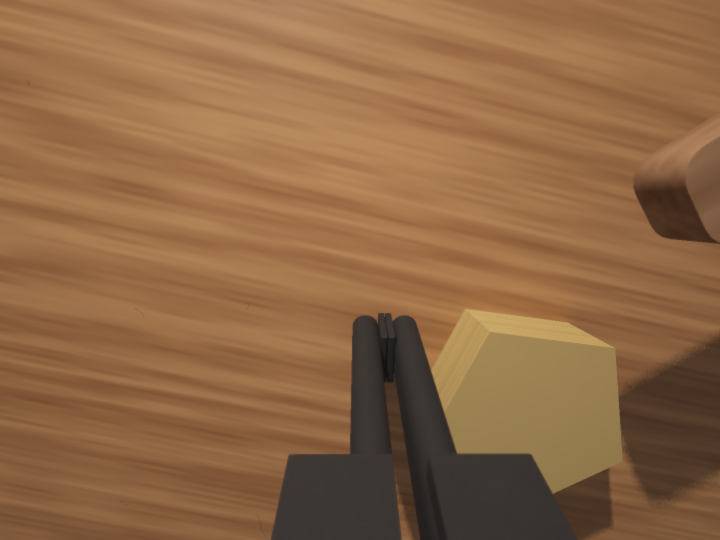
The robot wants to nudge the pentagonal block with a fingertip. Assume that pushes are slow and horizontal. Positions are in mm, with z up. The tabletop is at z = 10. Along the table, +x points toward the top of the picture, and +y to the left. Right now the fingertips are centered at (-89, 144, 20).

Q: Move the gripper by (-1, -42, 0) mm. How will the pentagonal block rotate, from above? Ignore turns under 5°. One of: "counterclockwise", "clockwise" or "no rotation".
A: clockwise

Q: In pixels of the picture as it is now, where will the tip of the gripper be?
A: (500, 337)

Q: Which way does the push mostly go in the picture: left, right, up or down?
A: right
